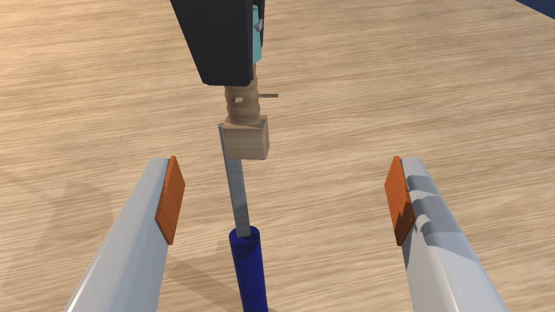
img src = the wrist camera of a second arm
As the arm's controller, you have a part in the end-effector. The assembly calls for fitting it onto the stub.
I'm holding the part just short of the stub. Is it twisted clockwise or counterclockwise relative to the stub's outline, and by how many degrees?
Clockwise, 15.4 degrees.
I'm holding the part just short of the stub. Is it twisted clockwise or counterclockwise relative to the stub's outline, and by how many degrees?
Clockwise, 15.4 degrees.
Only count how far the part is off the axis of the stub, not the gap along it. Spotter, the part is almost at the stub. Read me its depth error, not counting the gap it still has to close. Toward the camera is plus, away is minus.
+15 mm
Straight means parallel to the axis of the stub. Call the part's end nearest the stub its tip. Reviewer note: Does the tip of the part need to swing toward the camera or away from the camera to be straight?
The tip needs to swing 6.7° away from the camera.
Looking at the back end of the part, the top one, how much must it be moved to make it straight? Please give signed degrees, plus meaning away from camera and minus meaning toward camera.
-6.7°
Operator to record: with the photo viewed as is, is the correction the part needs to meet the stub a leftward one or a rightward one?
Leftward
